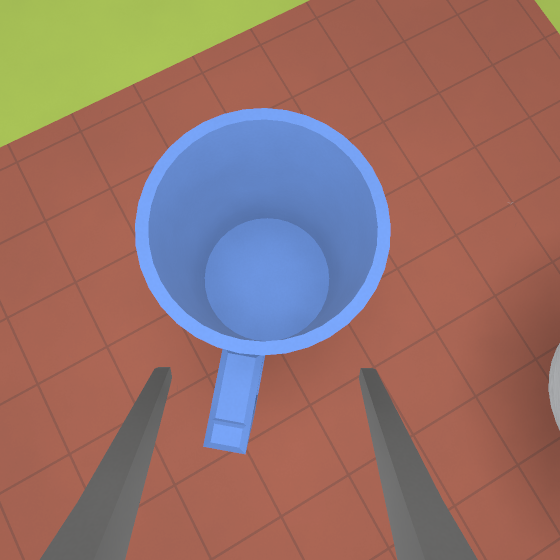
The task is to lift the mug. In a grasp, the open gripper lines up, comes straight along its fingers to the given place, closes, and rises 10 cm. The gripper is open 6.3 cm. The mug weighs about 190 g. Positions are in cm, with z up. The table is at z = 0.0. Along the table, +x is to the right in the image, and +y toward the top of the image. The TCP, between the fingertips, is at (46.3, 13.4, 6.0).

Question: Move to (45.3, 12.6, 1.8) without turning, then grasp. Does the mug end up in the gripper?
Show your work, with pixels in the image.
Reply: Open fingertips: (171, 383) and (316, 384)
Their height above the table: 1.8 cm
Way in: clear.
The fingers overlap it by 2.2 cm from their tips.
Width at the pads: 1.3 cm
Once gripped, the pads press on it head-on.
Weight: about 190 g
Center of mass: (263, 279)
The pads can hold that.
Answer: Yes
